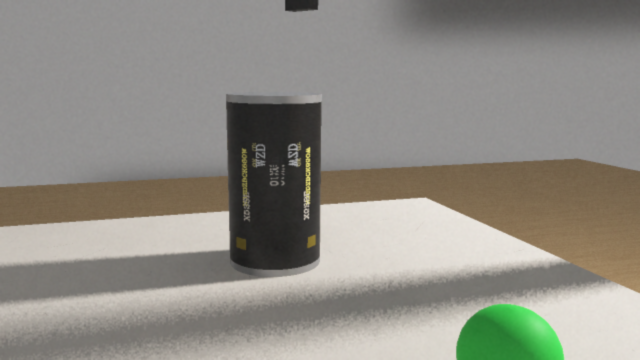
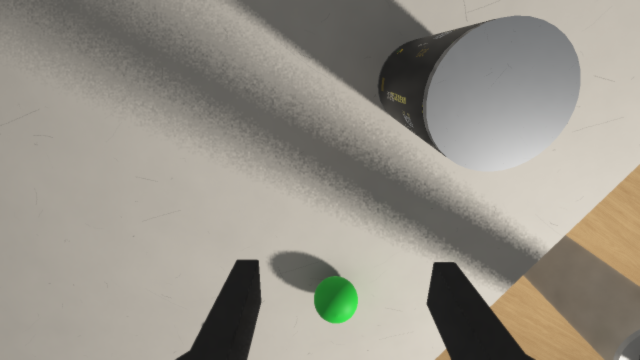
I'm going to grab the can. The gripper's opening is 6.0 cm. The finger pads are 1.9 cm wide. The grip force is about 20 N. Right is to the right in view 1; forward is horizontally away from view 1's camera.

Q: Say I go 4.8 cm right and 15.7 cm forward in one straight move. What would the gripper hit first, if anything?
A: Nothing
